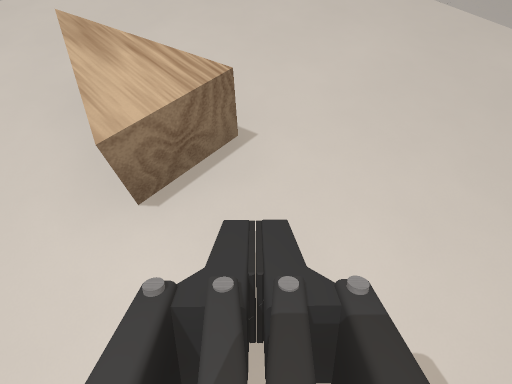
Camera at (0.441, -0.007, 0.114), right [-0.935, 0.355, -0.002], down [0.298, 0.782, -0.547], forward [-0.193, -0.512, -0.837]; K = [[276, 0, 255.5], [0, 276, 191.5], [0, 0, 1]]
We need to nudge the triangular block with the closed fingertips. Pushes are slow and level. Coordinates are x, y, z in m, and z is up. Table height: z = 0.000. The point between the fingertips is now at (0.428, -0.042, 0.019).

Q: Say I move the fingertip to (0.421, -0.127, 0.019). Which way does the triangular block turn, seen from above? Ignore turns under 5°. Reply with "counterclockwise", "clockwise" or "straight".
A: counterclockwise

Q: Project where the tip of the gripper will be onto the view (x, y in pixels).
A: (209, 101)

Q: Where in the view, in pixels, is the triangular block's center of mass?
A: (140, 101)
